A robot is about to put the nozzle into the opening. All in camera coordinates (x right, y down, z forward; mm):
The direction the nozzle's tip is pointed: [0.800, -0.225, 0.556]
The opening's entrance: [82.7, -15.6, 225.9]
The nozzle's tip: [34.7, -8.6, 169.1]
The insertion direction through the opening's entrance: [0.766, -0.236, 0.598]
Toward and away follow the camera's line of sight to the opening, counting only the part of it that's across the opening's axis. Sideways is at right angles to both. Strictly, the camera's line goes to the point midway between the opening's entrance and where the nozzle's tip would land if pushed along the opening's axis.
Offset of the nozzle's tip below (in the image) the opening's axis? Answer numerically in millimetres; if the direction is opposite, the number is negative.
-6.7
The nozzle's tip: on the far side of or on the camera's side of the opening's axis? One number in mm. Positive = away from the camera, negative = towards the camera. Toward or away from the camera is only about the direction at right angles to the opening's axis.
-17.2
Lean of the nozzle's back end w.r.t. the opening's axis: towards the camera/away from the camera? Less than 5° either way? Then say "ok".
ok
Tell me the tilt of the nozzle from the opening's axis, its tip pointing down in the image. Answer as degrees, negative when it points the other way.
+1
